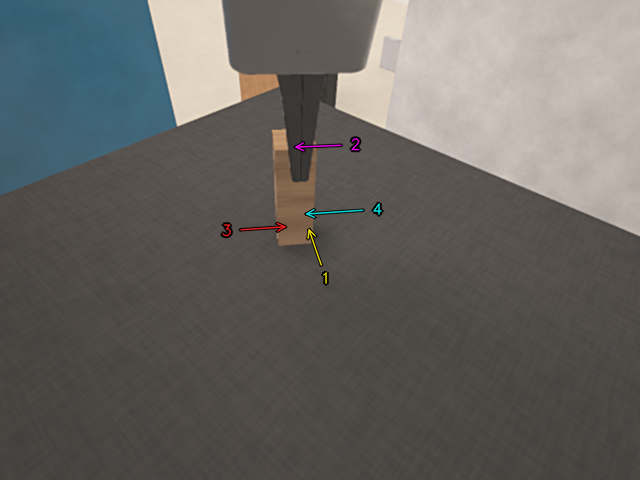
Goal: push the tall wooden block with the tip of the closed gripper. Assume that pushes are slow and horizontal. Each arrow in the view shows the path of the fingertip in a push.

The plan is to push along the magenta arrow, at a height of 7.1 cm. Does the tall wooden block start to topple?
Yes
